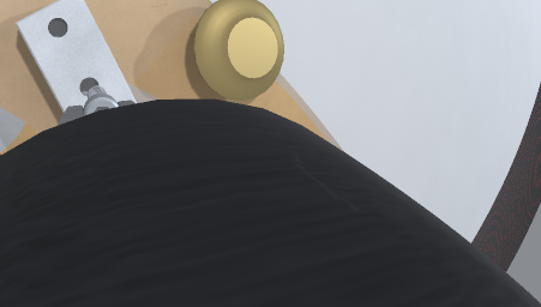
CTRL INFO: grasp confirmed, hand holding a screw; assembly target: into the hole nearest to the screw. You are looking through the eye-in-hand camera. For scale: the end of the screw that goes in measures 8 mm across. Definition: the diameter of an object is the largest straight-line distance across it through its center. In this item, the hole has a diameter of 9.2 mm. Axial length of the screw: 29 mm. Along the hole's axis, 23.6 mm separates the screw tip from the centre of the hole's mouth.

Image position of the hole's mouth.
(89, 87)

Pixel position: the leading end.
(96, 94)

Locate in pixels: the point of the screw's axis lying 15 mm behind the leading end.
(99, 104)

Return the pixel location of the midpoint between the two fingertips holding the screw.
(100, 108)

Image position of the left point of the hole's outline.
(79, 87)

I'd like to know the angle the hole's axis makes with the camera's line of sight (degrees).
8

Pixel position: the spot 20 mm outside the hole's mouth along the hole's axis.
(95, 91)

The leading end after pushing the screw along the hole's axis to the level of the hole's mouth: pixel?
(90, 89)

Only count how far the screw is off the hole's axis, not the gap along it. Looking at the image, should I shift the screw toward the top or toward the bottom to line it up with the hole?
Shift it toward the top of the image.

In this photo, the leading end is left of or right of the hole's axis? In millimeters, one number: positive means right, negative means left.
0.3

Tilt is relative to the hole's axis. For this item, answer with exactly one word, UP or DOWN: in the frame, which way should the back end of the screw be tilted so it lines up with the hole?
UP

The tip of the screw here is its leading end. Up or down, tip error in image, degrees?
Up 7°

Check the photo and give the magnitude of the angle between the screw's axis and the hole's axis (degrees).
8
